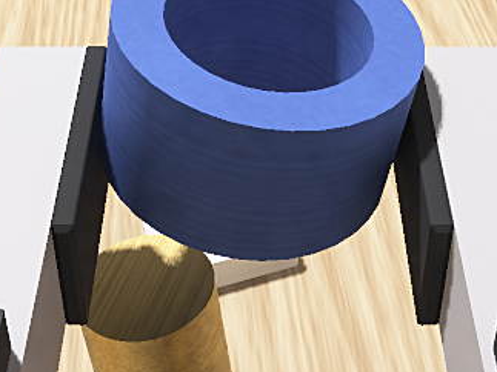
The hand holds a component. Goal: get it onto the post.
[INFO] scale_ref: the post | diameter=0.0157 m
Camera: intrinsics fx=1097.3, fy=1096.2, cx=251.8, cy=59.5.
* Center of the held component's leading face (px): [243, 151]
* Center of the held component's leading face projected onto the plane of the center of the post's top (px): [257, 246]
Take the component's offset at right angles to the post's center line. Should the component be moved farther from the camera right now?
No
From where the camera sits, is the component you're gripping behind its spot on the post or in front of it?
Behind
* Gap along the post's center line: 14 mm
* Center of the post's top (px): [144, 285]
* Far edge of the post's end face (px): [138, 236]
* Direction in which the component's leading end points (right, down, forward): [-0.15, 0.77, 0.62]
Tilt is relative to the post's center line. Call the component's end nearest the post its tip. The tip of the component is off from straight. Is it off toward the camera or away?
away
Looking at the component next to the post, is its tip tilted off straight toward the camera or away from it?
Its tip is tilted off away from the camera.
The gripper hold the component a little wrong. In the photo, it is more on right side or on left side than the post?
Right side
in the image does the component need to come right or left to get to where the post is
left
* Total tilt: 15 deg
